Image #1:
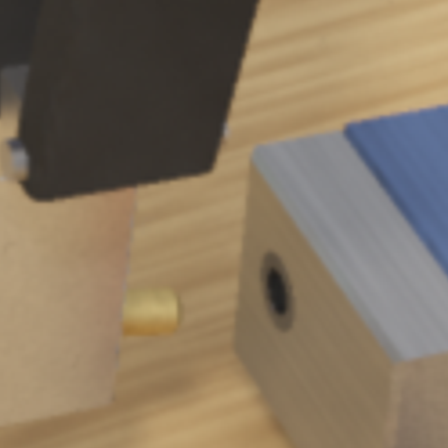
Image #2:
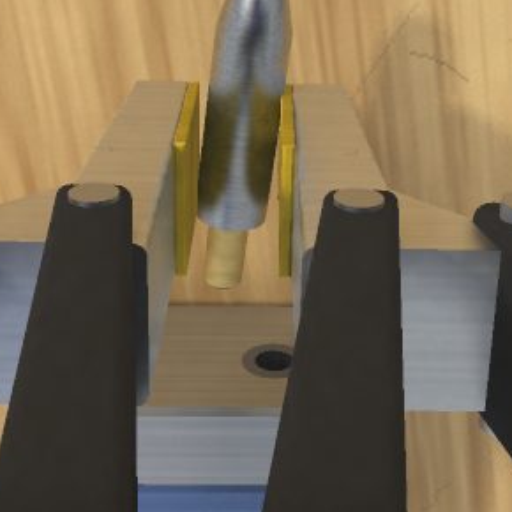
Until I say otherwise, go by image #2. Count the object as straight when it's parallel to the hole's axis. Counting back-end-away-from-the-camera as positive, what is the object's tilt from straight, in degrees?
-5 degrees
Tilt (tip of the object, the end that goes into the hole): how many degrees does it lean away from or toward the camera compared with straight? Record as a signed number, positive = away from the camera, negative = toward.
5°
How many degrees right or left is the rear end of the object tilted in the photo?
7° right.
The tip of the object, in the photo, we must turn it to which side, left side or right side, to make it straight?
right
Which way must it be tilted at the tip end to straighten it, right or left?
right
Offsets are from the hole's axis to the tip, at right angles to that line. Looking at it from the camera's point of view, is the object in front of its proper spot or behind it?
front
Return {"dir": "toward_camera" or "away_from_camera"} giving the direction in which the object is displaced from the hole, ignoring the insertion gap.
{"dir": "toward_camera"}
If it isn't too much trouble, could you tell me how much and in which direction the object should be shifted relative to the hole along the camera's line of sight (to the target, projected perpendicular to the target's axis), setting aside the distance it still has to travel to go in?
6.8 mm away from the camera
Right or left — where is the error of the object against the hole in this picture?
Left
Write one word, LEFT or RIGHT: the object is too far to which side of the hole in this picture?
LEFT
